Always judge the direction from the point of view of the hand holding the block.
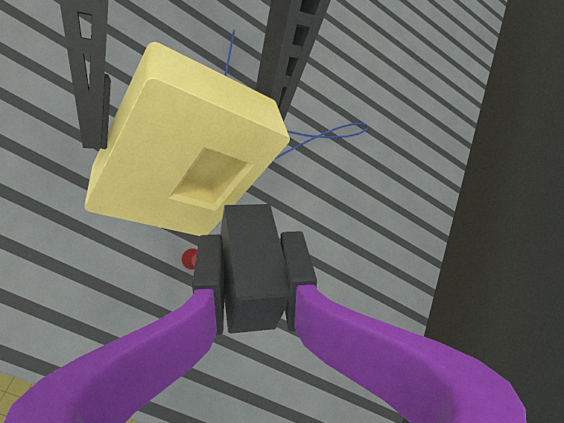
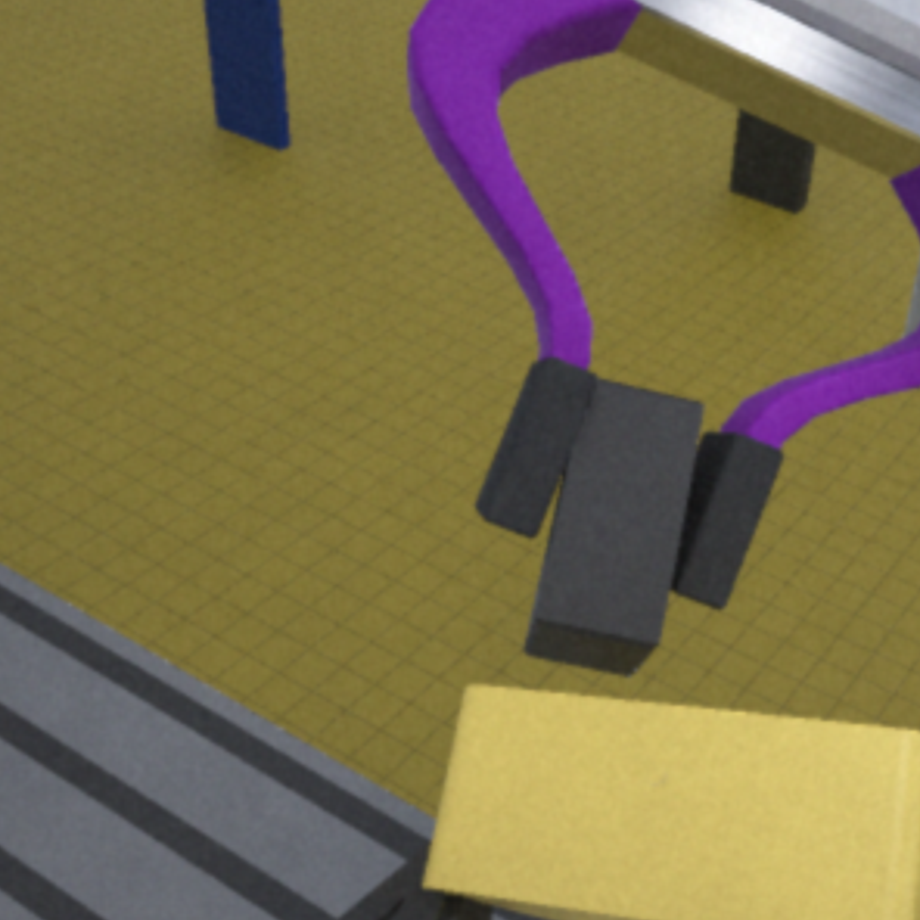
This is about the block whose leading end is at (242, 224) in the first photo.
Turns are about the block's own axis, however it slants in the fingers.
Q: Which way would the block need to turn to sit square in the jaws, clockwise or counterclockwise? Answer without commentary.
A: Counterclockwise
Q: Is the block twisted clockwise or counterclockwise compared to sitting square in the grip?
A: Clockwise
